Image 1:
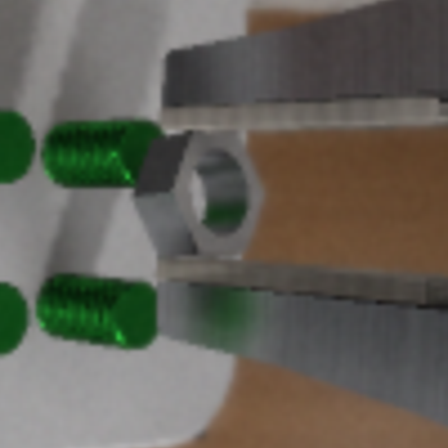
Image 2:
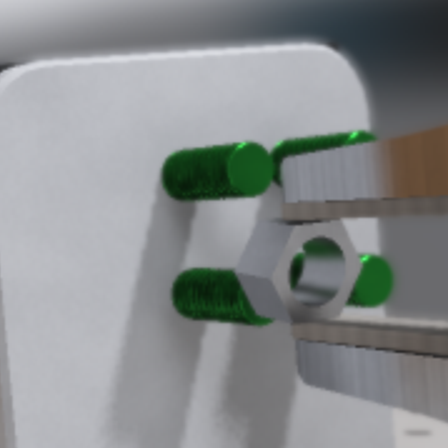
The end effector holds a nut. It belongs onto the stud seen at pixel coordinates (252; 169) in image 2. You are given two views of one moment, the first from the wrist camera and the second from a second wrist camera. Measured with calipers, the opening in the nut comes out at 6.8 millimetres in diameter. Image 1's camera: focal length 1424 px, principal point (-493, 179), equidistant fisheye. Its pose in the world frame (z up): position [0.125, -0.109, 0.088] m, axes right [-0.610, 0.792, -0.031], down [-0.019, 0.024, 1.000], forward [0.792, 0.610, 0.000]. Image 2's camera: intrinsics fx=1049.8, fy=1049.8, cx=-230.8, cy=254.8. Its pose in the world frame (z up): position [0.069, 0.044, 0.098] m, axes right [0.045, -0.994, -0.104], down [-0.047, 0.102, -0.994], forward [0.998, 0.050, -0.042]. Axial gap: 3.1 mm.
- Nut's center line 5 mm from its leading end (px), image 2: (316, 271)
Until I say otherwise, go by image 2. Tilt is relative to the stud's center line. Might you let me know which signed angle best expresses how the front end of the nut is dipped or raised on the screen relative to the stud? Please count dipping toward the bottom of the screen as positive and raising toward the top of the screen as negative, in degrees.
-7°
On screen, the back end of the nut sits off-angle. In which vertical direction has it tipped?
Down
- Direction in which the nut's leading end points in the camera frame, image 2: [-0.30, -0.13, 0.94]
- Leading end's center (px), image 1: (176, 199)
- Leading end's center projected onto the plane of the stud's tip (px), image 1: (151, 198)
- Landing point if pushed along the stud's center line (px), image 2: (254, 263)
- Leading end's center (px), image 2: (277, 264)
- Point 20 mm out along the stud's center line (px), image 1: (320, 339)
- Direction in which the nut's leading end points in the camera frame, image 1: [-0.31, 0.11, 0.94]
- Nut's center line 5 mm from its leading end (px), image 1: (219, 192)
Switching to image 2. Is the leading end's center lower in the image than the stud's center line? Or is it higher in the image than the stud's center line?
Lower
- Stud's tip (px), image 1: (140, 316)
